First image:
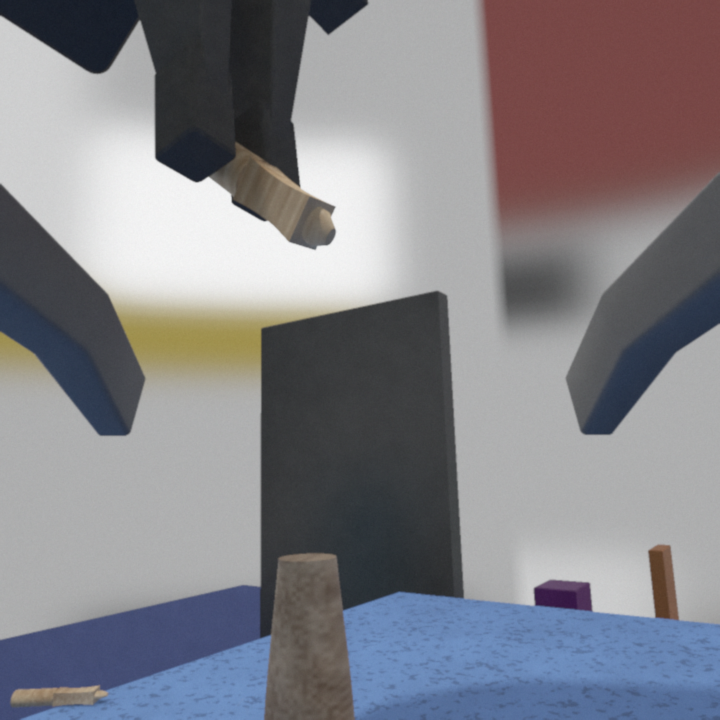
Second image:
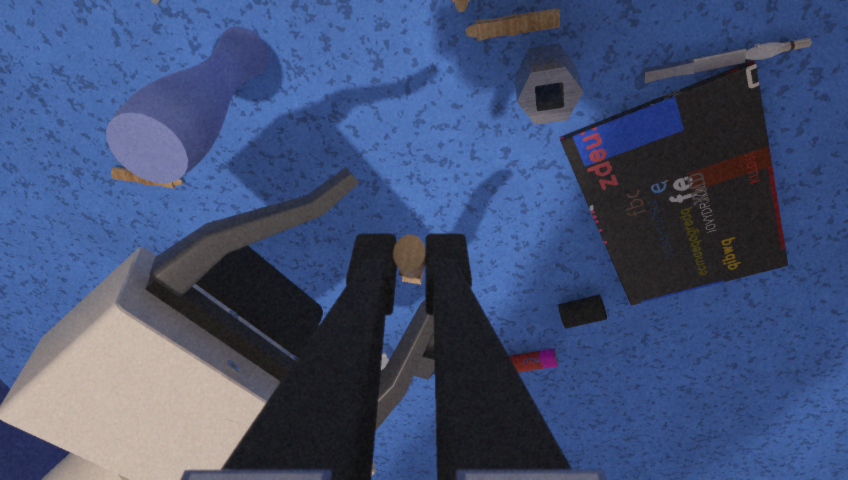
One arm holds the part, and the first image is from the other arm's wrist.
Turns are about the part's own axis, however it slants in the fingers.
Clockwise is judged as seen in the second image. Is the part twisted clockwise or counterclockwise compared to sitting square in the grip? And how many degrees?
9.7 degrees clockwise

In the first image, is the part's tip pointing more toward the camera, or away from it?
toward

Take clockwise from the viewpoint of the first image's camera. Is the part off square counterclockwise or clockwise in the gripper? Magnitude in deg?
9.7 degrees counterclockwise

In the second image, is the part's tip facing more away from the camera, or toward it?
away
